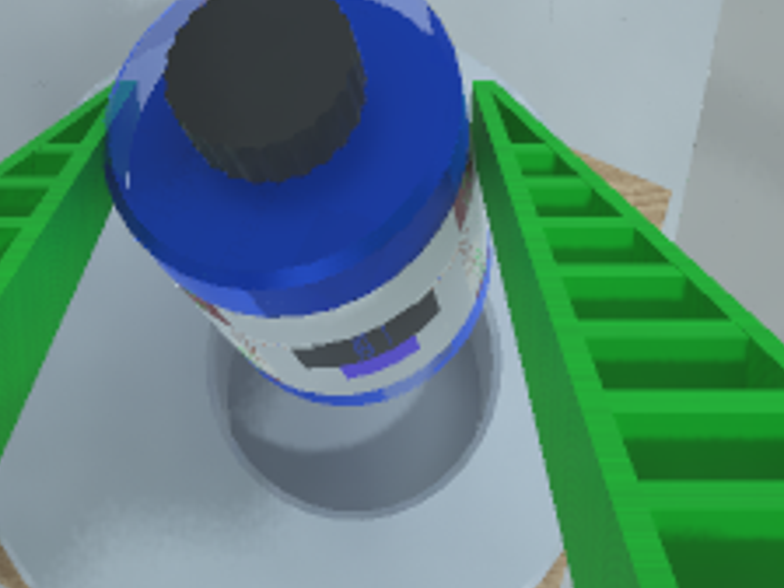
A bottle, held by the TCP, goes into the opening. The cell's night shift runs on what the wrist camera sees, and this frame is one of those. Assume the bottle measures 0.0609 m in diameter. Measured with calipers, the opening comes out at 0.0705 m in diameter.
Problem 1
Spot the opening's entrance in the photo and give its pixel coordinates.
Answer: (353,345)

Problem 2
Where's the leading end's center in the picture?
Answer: (354,255)

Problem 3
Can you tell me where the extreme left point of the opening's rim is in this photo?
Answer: (214,346)

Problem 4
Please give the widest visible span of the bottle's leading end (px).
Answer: 265 px

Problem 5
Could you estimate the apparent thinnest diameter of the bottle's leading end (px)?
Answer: 246 px

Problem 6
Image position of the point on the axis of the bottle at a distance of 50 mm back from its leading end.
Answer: (306,157)

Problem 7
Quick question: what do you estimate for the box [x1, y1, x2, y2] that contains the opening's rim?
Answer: [214, 209, 493, 509]

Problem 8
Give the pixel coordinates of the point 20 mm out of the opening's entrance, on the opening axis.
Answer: (353,319)

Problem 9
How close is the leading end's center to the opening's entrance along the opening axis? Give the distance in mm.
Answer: Hard to tell at this size: probably 27 to 55 mm. A closer look would settle it.

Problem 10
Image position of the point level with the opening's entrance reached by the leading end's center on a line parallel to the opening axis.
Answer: (354,320)

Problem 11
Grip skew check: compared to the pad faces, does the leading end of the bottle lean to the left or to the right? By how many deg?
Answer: Right, 9.9°

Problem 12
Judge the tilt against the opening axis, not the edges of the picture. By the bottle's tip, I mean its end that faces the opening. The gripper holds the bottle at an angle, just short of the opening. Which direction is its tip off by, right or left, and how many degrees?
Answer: Right, 9.9 degrees

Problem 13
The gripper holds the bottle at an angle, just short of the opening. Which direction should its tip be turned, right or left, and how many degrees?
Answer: Left, 9.9 degrees

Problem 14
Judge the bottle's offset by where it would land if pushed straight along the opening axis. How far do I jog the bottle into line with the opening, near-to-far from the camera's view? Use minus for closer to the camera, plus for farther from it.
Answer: -6 mm

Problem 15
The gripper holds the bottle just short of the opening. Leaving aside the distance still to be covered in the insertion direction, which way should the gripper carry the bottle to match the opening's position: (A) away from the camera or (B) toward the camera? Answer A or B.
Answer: B
